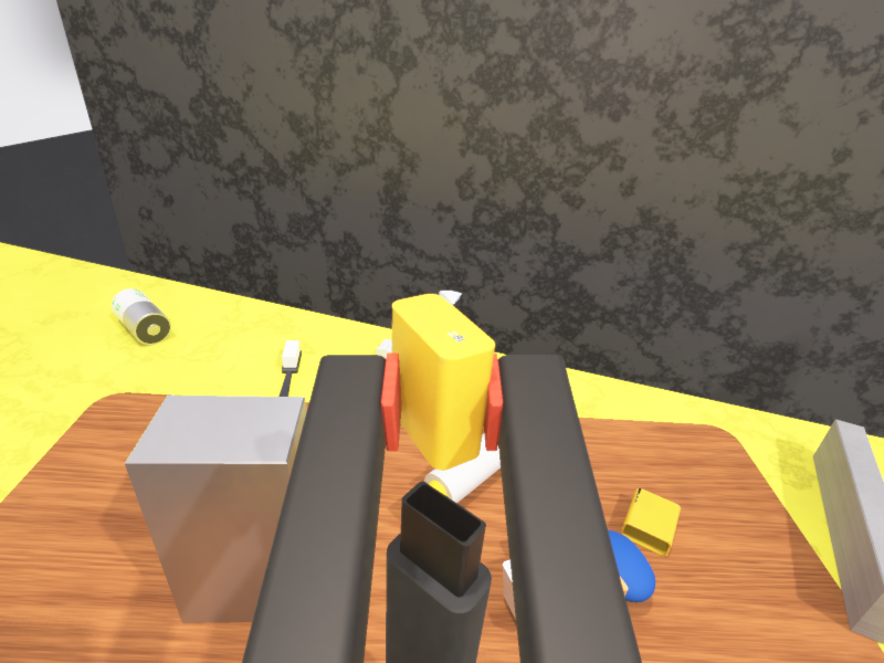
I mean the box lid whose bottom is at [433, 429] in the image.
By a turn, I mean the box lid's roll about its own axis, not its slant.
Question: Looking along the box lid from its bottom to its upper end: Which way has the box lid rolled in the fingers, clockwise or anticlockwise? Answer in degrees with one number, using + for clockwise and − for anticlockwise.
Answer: +30
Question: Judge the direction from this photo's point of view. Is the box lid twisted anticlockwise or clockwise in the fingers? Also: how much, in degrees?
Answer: Anticlockwise, 30°
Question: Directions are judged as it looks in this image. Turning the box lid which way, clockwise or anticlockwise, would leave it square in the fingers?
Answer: Clockwise
